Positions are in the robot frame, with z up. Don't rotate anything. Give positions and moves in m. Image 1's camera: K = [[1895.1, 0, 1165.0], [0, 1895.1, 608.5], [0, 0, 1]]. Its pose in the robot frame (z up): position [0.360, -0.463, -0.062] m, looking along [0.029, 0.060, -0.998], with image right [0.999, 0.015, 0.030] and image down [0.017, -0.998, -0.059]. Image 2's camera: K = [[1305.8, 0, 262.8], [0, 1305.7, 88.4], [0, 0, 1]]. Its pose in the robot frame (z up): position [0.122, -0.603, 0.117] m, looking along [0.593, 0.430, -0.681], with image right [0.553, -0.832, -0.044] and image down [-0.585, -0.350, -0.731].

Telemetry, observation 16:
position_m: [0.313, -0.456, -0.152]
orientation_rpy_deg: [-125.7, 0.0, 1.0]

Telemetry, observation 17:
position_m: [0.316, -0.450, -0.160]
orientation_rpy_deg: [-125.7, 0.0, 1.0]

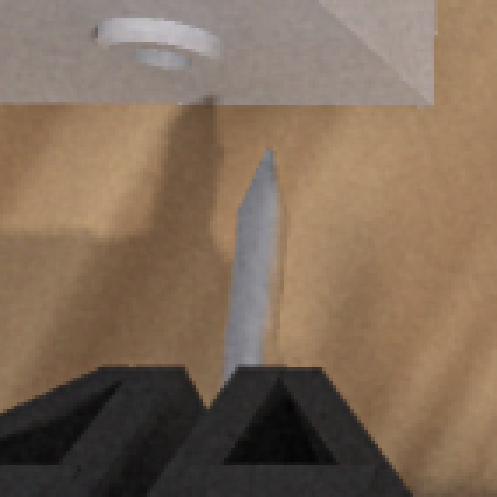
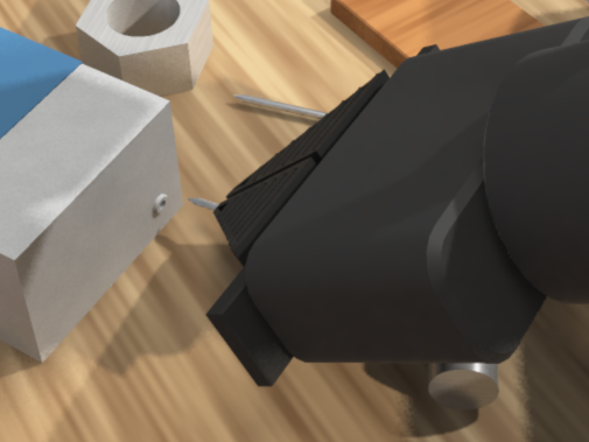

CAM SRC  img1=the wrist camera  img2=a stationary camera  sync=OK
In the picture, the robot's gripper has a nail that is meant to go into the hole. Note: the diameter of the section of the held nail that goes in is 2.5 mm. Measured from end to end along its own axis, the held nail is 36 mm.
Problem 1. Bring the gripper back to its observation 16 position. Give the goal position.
[0.313, -0.456, -0.152]
